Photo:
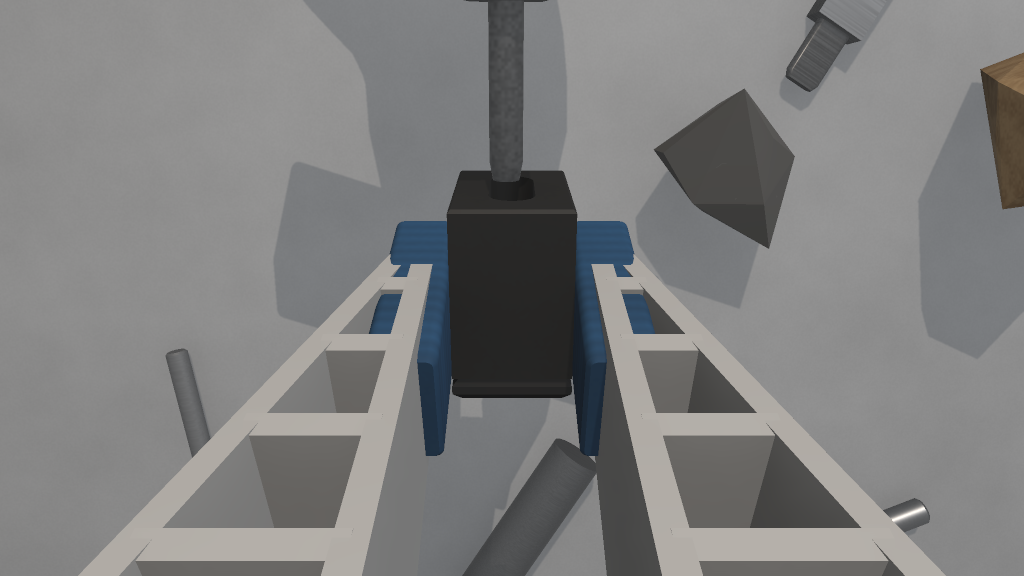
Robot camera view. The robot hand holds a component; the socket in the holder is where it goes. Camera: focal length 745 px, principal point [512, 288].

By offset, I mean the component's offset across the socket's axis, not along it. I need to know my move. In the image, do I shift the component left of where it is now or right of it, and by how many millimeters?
Right of it, 0.8 mm

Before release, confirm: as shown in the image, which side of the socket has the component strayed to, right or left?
Left
